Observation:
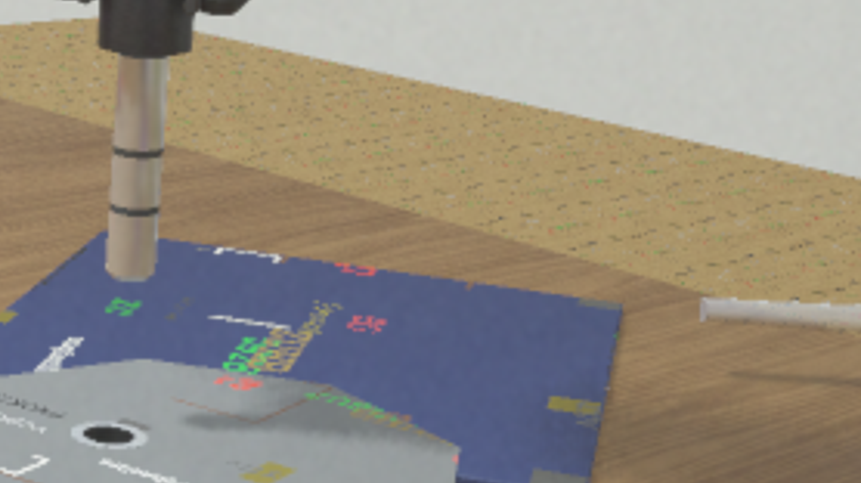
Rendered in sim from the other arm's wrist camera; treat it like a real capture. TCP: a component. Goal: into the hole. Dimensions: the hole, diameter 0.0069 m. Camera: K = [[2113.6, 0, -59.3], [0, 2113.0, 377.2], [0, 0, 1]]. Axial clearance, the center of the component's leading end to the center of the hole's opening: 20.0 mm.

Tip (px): (129, 277)
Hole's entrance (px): (108, 435)
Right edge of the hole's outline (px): (135, 437)
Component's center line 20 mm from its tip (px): (139, 125)
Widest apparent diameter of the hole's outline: 53 px
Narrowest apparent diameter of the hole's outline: 18 px
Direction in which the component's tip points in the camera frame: [-0.03, 0.94, 0.35]
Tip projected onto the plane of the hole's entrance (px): (117, 422)
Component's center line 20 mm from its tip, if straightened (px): (143, 124)
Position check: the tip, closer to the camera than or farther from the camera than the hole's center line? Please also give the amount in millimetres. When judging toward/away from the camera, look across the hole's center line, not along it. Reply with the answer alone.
5 mm farther
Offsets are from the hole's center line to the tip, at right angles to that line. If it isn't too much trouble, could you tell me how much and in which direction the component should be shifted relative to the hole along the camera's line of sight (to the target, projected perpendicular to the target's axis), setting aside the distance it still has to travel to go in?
5 mm toward the camera
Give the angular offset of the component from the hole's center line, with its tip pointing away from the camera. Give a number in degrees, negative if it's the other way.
2
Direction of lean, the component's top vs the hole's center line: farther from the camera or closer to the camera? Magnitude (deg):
2° closer
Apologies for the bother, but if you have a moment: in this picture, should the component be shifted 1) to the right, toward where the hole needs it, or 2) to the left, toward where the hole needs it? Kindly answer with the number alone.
2
